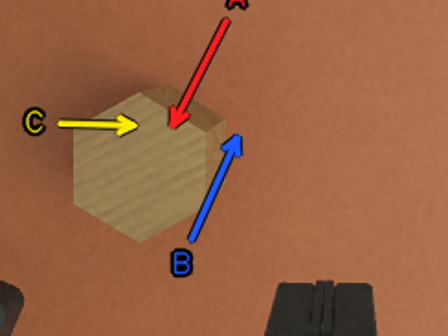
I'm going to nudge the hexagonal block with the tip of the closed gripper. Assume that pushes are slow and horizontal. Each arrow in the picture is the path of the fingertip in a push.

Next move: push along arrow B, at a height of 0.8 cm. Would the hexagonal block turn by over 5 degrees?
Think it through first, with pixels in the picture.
The push goes from (191, 239) to (237, 138).
In the picture, it goes mostly up.
The center of mass is at (155, 158). Projected to the push's height, it's at (164, 152).
The push's line passes right of the center of mass.
Pushing up, right of the center of mass, turns it counterclockwise.
Answer: Yes
